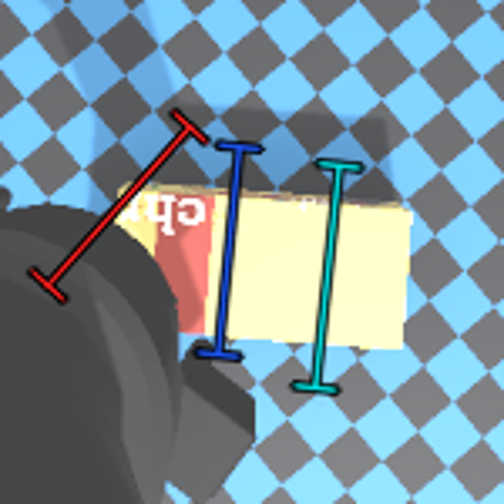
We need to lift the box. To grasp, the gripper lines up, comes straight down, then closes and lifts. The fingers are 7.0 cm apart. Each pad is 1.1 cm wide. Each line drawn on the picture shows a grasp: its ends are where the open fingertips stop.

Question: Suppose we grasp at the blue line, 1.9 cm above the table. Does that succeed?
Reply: Yes.
